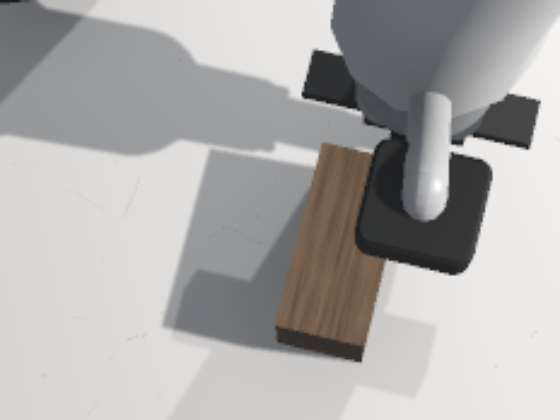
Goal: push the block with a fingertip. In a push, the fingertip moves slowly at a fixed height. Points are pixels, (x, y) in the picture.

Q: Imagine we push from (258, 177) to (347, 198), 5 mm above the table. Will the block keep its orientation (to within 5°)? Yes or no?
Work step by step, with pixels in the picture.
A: In the picture, it goes mostly right.
The center of mass is at (341, 253). Projected to the push's height, it's at (341, 261).
The push's line passes above the center of mass.
Pushing right, above the center of mass, turns it clockwise.
Answer: No
